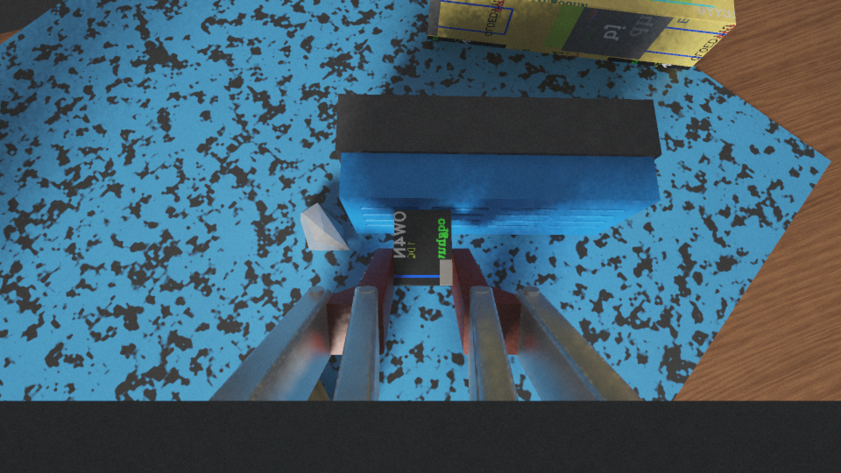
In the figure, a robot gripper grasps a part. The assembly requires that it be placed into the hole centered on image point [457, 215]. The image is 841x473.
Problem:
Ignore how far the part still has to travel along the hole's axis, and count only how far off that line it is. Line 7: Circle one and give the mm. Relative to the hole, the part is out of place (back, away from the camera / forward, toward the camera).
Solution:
Forward, toward the camera, 16.2 mm
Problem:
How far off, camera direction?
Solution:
16.2 mm too close to the camera.
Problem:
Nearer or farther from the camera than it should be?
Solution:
nearer
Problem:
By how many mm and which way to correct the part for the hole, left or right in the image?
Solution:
15.2 mm right
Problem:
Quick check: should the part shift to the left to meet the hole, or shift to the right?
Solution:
It should shift to the right.
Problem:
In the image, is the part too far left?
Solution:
Yes
